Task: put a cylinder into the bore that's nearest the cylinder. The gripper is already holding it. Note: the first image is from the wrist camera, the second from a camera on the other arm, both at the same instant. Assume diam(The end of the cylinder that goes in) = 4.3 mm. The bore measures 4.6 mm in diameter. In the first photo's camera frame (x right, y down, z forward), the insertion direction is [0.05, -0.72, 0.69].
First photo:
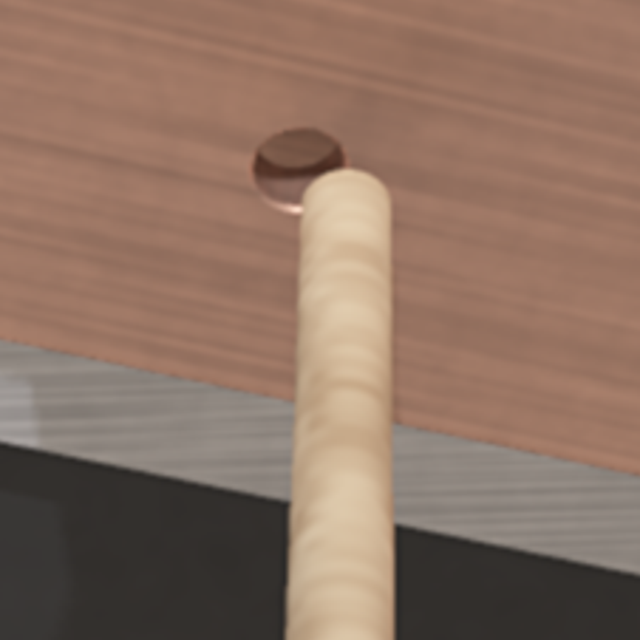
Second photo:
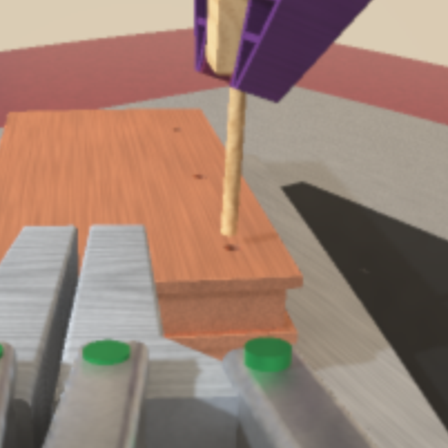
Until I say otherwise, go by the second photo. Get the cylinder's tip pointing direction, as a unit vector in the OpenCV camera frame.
[-0.02, 0.90, 0.43]

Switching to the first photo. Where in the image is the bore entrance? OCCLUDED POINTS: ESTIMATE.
(299, 170)

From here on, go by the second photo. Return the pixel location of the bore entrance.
(232, 247)

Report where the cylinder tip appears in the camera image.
(229, 232)

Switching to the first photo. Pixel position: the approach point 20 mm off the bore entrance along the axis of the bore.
(316, 433)

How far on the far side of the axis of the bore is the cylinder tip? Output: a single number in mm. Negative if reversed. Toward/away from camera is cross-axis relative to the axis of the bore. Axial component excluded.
-0.1

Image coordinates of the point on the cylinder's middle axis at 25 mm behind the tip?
(341, 558)

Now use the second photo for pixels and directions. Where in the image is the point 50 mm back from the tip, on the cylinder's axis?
(240, 48)

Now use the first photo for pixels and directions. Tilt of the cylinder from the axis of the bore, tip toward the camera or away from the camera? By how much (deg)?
away, 1°

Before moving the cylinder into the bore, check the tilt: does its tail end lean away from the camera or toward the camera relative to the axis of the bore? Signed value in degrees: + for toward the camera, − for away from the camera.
1

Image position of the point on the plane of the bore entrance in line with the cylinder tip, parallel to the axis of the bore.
(342, 164)

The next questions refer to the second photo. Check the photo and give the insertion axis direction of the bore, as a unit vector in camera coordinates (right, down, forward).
[0.00, 0.93, 0.38]

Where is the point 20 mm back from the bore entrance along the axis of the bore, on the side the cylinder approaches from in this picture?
(236, 176)

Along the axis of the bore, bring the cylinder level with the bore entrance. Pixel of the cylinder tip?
(228, 244)

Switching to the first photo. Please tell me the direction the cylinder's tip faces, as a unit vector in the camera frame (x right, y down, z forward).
[0.11, -0.72, 0.69]

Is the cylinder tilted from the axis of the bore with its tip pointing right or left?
right

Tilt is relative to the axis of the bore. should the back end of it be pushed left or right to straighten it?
right

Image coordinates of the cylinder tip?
(346, 207)

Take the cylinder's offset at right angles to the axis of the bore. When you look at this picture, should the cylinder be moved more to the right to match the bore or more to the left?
left

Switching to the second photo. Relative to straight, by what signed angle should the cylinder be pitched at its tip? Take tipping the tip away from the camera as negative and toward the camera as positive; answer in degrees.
+3°

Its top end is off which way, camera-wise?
Toward the camera.
